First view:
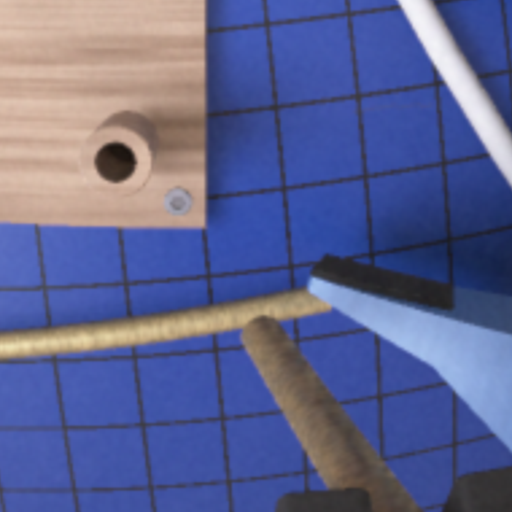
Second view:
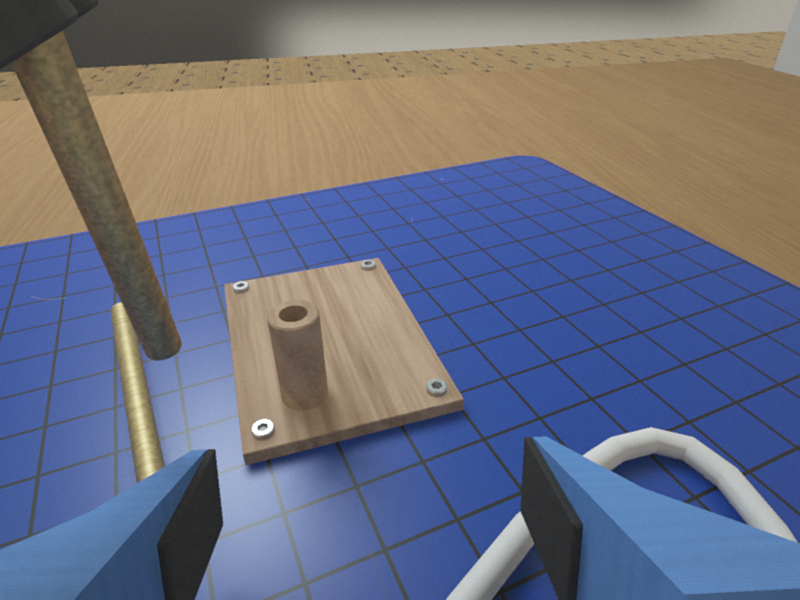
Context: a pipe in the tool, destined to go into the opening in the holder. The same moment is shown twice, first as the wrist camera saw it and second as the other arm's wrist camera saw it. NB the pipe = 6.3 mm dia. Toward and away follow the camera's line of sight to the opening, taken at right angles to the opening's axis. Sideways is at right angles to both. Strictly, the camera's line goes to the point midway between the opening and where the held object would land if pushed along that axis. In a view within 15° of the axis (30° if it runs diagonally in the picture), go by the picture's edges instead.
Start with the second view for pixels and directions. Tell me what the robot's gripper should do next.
Tilt the pipe's rear end 8.5° further from the camera, pivoting on its tip. Move the pipe 26.1 mm to the right and 21.6 mm further from the camera. Then guide it straight in.
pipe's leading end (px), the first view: [261, 334]
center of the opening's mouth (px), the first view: [115, 162]
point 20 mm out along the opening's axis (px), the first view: [102, 184]
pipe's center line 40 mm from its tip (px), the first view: [349, 465]
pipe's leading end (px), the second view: [163, 347]
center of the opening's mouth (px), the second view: [293, 313]
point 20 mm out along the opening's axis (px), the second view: [281, 238]
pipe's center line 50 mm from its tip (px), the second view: [40, 55]
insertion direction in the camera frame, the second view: [0.02, 0.83, 0.56]
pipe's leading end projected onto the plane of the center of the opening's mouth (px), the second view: [182, 403]
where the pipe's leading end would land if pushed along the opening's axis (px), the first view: [254, 305]
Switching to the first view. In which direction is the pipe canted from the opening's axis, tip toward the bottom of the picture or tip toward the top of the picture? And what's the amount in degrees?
up, 1.5°
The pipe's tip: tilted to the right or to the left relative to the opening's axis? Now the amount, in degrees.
left, 8.6°
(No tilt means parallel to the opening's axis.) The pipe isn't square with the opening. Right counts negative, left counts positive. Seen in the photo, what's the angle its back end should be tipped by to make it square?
8.6°
